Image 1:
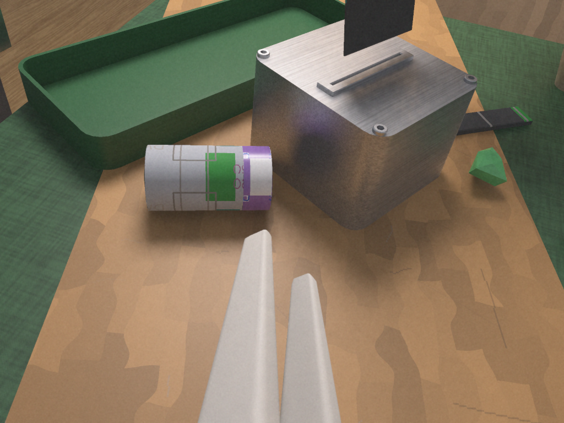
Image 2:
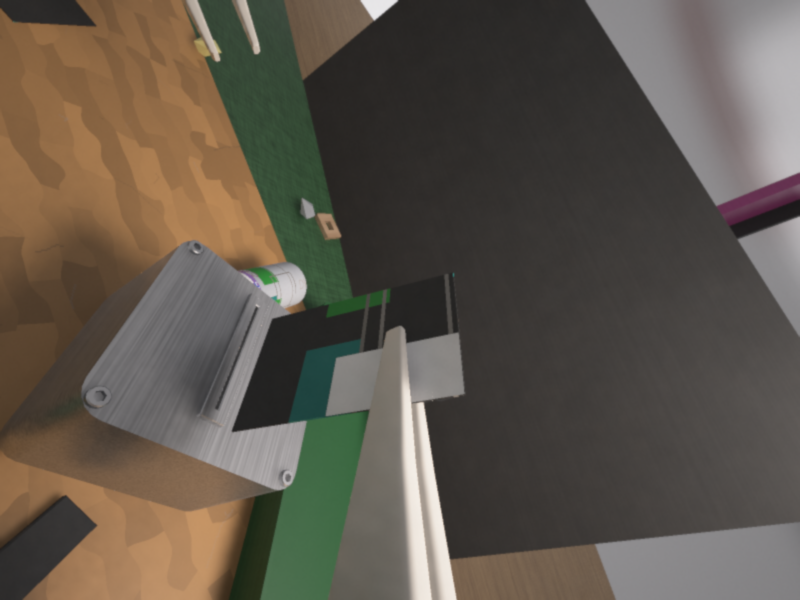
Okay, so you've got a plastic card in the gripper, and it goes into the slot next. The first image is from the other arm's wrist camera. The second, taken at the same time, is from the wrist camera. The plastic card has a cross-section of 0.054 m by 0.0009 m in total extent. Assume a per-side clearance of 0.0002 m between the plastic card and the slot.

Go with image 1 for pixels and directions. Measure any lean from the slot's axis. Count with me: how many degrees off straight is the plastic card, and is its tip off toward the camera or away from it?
8 degrees, toward the camera.

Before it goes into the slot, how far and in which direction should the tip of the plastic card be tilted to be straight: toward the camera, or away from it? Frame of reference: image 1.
8° away from the camera

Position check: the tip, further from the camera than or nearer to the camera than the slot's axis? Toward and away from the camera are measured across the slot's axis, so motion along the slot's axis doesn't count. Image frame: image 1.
Further

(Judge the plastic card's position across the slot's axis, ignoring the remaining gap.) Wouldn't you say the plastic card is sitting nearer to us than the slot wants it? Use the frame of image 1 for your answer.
No
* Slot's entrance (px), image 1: (368,67)
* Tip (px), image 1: (379,42)
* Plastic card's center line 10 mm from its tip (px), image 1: (380,22)
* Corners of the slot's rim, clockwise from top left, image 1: (332,82), (398,53), (400,54), (334,84)
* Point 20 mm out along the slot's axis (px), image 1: (377,30)
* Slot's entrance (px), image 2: (240,351)
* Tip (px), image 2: (254,368)
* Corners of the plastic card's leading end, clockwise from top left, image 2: (270,320), (272,322), (233,428), (232,427)
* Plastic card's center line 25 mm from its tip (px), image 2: (306,357)
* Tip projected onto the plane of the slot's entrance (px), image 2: (239,375)
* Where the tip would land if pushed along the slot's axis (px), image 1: (375,59)

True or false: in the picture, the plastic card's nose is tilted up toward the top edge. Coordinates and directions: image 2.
True

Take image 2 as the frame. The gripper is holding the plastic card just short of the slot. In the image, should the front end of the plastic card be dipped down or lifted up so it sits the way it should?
down
